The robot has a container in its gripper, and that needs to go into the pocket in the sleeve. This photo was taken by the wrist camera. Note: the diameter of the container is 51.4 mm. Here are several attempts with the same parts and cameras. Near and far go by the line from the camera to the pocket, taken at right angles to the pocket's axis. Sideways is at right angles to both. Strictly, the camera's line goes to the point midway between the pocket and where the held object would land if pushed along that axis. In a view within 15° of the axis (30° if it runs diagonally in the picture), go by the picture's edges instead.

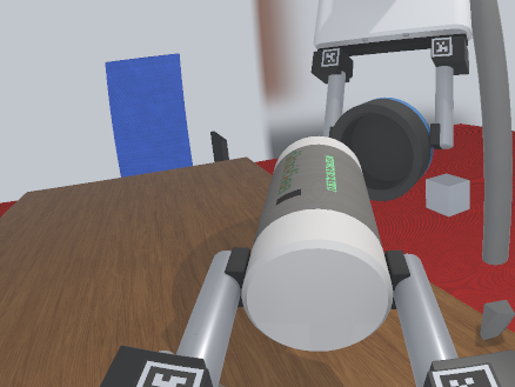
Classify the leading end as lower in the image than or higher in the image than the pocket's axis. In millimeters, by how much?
higher, 6.9 mm
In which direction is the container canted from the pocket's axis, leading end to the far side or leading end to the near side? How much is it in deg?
far side, 25°
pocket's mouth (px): [373, 154]
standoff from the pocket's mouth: 60.3 mm

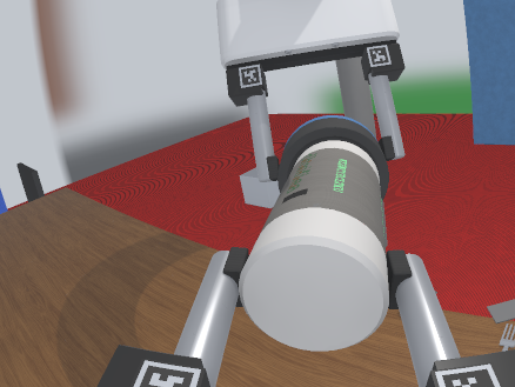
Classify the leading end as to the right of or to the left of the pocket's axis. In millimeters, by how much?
right, 1.1 mm
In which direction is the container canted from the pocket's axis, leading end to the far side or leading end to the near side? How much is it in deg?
far side, 2°
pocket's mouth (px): [333, 180]
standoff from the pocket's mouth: 19.7 mm

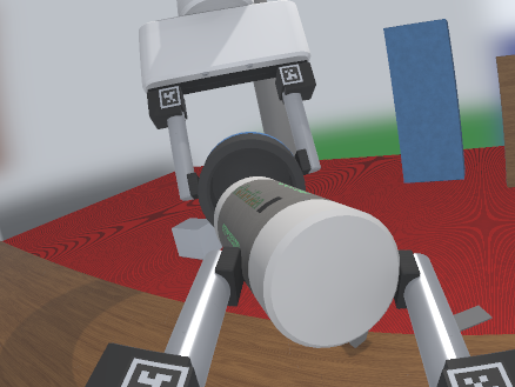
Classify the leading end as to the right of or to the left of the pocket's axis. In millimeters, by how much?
right, 1.4 mm
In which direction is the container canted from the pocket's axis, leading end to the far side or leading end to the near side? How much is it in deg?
far side, 9°
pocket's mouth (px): [251, 192]
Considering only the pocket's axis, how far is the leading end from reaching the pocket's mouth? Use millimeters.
Unclear from this far: probably 7 to 34 mm. A closer look would settle it.

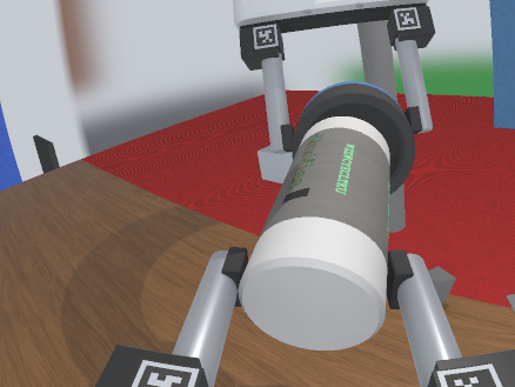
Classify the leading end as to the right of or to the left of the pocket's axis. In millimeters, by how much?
left, 5.3 mm
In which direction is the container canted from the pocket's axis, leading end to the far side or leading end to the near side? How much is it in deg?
near side, 6°
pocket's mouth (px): [353, 153]
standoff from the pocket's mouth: 4.2 mm

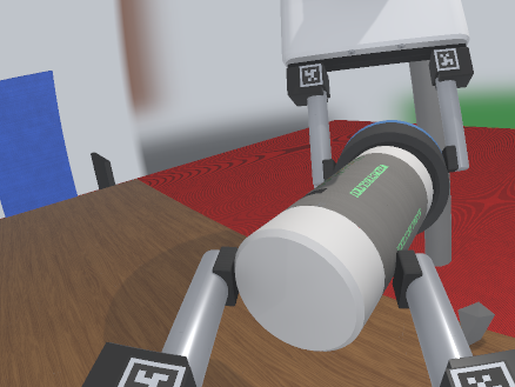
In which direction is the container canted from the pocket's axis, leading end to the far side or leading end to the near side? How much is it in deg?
far side, 1°
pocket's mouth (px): [390, 189]
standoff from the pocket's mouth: 10.1 mm

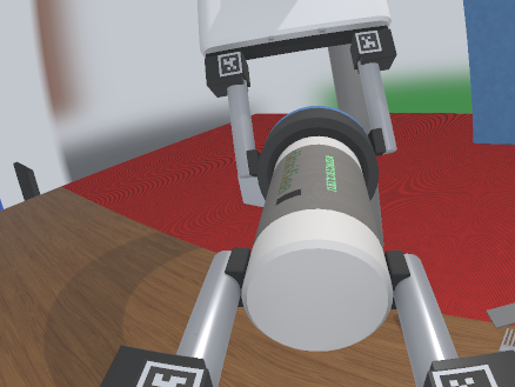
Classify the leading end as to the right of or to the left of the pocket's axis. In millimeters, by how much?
0.0 mm
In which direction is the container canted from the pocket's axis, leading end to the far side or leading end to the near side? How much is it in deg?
0°
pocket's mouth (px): [317, 176]
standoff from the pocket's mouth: 1.0 mm

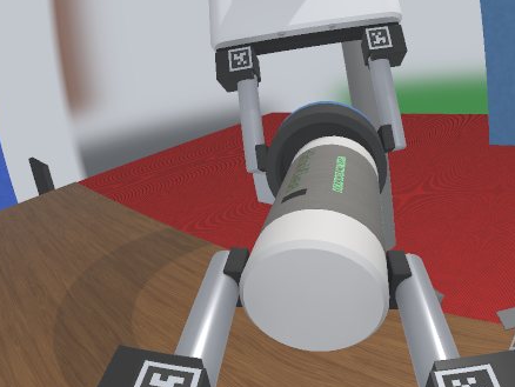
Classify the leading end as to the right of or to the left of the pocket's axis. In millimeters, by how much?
right, 4.7 mm
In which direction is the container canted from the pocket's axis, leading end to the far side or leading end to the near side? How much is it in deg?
0°
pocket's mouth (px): [325, 171]
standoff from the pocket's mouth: 1.5 mm

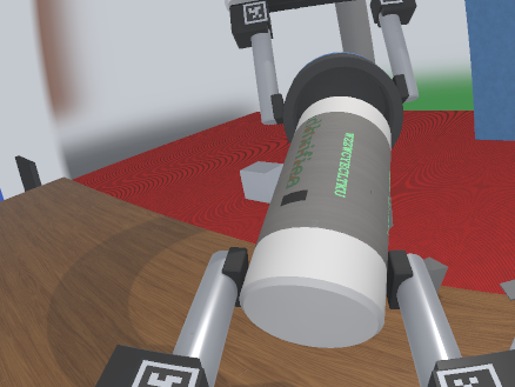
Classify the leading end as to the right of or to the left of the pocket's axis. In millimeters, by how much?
left, 2.1 mm
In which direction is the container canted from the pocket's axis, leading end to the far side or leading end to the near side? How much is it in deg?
near side, 17°
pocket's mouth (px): [343, 117]
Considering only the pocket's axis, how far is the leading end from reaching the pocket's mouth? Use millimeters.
Unclear when looking along the axis: probably 0 to 22 mm. A look from the side would help.
